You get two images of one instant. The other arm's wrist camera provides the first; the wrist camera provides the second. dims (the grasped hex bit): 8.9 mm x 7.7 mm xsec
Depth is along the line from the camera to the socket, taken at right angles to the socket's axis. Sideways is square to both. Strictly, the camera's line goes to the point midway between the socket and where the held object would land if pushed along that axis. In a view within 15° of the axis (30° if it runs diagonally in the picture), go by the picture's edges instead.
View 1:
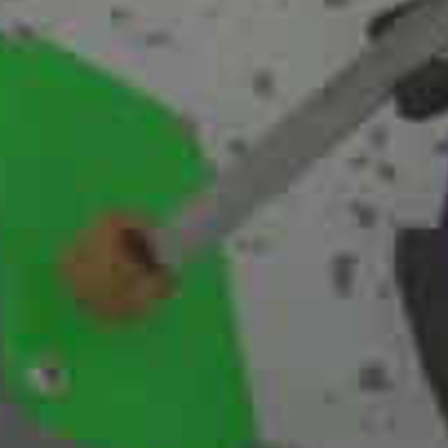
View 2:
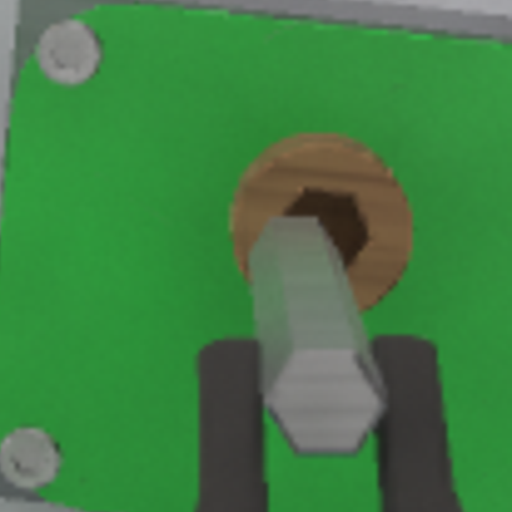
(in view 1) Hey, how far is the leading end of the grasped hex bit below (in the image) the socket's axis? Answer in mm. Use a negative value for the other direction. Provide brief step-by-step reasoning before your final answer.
Tip at [165, 253], socket at [142, 249]
Gap along the axis ≈ 3.6 mm
Pushed straight in, it lands at [152, 265]
Its miss has a component of 18.4 px toward the bottom of the picture
Scale that way ≈ 5.84 px/mm
Offset = 18.4 / 5.84 = 3.2 mm
Final answer: 3.2
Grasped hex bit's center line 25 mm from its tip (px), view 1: [267, 167]
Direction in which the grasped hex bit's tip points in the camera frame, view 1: [-0.60, 0.57, 0.56]
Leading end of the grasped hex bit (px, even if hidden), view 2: [293, 253]
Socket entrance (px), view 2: [323, 234]
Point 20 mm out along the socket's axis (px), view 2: [333, 267]
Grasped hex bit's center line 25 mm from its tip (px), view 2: [303, 298]
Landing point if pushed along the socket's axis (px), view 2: [292, 248]

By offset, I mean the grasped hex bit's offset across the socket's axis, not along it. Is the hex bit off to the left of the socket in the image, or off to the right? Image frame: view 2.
It's off to the left.
